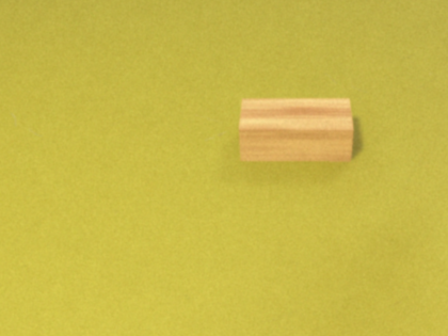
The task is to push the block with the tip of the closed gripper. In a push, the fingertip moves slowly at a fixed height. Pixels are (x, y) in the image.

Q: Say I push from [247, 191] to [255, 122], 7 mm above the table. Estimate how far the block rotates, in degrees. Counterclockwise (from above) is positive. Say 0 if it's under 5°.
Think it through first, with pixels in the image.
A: In the image, it goes mostly up.
The center of mass is at [295, 129].
The push's line passes left of the center of mass.
Pushing up, left of the center of mass, turns it clockwise.
Answer: -44
